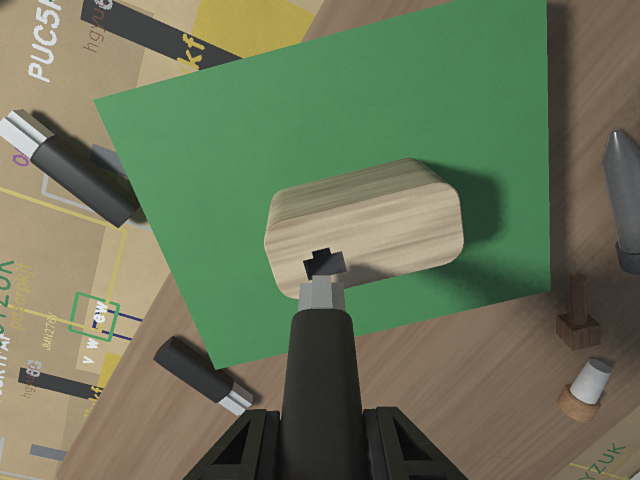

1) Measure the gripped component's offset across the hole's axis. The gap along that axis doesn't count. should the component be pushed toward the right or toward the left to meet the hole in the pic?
toward the right
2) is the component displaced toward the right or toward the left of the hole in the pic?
toward the left
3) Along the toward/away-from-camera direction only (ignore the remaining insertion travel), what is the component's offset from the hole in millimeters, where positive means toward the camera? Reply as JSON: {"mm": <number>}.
{"mm": -1.4}
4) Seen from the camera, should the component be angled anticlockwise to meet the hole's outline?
Yes
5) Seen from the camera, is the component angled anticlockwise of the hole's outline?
No
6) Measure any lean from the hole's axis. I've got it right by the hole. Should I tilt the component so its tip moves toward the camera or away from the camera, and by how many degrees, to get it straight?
Tip away from the camera, 2°
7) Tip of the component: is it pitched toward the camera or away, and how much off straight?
Toward, 2°
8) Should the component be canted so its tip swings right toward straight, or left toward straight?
Left
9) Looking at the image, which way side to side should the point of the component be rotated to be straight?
Left
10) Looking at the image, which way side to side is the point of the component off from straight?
Right
